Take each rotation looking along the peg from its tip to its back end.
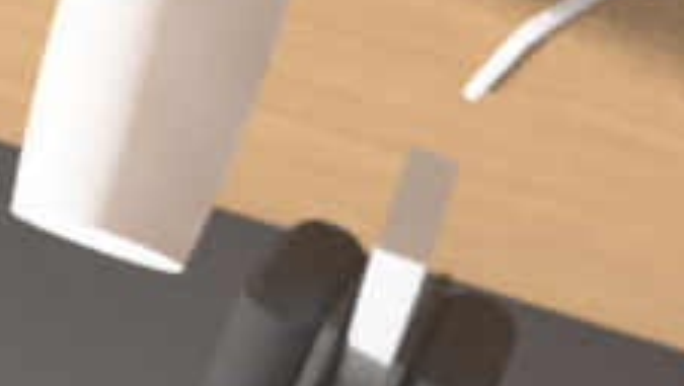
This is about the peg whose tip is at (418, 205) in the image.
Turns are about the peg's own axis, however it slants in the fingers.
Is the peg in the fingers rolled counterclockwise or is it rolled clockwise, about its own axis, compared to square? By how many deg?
counterclockwise, 7 deg
